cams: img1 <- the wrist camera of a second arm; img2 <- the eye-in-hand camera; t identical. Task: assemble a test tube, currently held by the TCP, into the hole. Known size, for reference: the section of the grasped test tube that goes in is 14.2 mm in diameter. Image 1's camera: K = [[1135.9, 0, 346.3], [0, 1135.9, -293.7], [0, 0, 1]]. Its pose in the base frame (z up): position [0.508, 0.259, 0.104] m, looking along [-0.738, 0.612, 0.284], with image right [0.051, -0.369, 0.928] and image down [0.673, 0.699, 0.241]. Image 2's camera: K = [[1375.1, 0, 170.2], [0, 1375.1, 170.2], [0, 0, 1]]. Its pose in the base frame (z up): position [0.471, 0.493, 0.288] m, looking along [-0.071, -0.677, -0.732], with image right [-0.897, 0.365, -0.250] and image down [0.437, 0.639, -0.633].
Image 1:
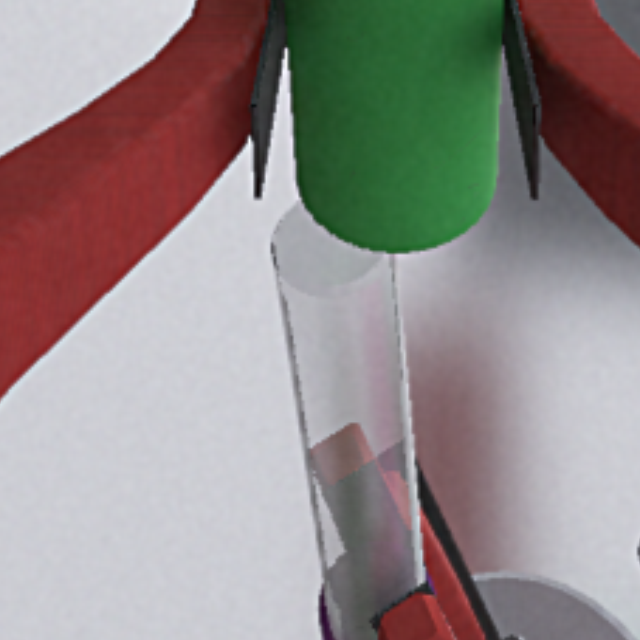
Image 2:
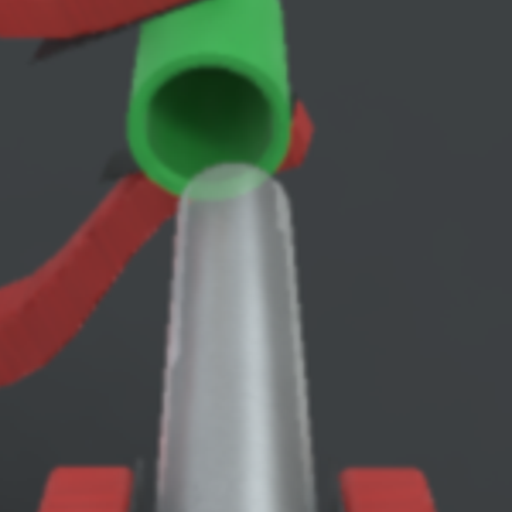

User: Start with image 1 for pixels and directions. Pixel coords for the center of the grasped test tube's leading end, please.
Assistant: (332, 235)

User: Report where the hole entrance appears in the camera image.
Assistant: (395, 167)

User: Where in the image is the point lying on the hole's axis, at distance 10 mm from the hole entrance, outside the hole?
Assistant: (396, 233)

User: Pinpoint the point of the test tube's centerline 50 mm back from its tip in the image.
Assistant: (363, 495)

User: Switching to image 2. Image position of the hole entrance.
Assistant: (208, 128)

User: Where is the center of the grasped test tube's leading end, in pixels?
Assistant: (233, 210)

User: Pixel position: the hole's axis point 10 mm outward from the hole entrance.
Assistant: (207, 163)

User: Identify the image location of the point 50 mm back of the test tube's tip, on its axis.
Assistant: (235, 442)

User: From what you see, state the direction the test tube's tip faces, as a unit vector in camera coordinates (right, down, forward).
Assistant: [0.04, -0.41, 0.91]

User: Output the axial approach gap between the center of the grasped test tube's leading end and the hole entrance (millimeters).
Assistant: 10.7 mm

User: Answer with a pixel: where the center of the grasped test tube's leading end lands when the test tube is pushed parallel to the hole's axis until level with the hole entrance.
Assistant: (233, 171)

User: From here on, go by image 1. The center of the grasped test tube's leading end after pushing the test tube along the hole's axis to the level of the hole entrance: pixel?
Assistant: (329, 165)

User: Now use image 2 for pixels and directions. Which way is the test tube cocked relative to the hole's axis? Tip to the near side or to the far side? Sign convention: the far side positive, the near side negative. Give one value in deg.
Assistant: +3

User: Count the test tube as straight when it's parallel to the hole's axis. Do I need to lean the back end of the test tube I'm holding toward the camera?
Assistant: No.

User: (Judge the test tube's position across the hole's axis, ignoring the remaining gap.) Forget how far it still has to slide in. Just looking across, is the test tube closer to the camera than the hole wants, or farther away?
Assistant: farther away

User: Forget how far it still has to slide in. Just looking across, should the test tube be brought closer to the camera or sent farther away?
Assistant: closer

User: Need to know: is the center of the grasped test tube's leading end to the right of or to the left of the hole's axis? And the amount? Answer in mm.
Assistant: Right, 3.4 mm

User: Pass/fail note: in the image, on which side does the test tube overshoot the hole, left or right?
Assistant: Right

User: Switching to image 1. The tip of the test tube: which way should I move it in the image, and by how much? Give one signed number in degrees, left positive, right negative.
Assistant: -3°

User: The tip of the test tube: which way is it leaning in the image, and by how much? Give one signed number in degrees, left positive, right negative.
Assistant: 3°
